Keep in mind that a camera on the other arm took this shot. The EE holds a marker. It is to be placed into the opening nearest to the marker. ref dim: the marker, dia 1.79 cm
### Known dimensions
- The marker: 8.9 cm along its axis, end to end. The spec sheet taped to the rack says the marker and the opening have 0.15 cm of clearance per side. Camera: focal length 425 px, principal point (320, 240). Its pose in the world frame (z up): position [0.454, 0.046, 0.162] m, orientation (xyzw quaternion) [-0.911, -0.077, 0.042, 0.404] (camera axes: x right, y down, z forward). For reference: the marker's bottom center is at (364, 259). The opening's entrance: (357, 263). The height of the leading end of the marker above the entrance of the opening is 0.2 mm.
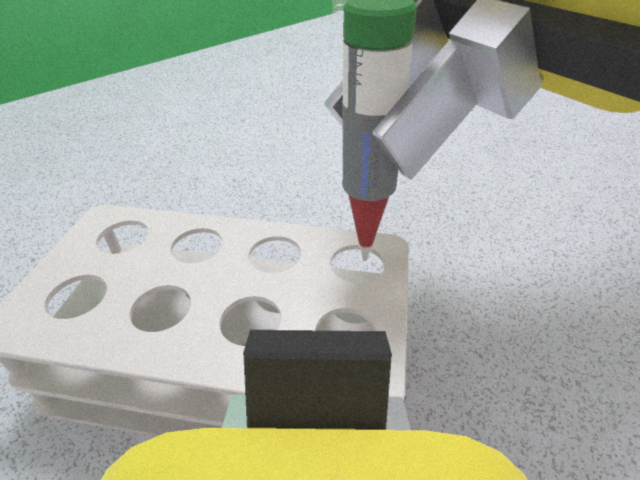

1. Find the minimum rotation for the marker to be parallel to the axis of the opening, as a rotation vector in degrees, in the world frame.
[-1, 1, 0]
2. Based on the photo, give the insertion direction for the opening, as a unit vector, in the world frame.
[0.00, 0.00, -1.00]
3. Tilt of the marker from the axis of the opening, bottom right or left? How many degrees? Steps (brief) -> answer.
Bottom at (364, 259)
50 mm back along its center line: (371, 144)
If it were straight, that would be at (374, 143)
The difference has a component of 2.3 px left
At about 3.28 px/mm, that's 2.3 / 3.28 = 0.7 mm
Its rear end leans asin(0.7 / 50) = 1° that way, so its bottom points right
So: 1° right
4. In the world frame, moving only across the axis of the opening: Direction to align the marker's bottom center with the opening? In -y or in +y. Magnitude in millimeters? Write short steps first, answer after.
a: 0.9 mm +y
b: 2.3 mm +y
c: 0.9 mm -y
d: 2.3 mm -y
Move right ≈ -2.8 mm, along [1.00, 0.05, 0.00]
Move away from the camera ≈ -2.2 mm, along [-0.05, 1.00, 0.00]
y: -2.8 × 0.05 + -2.2 × 1.0 = -2.3 mm
So: d
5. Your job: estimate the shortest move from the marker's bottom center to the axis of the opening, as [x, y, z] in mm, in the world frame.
[-2.7, -2.4, 0.0]
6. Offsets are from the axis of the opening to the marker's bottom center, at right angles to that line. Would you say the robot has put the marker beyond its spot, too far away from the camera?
Yes
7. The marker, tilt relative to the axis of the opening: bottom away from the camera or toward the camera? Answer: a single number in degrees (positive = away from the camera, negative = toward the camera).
1
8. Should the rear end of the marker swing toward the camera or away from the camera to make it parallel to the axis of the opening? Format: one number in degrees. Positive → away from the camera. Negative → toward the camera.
1
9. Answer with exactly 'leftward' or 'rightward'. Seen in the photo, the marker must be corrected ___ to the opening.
leftward
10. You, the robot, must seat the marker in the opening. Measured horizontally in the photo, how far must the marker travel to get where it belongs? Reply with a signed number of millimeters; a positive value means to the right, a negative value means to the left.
-2.8 mm
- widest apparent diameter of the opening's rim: 54 px
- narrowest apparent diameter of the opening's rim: 38 px
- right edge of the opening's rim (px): (384, 265)
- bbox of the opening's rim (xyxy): [330, 244, 384, 283]
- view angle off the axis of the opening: 45°
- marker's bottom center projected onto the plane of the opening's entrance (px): (364, 259)
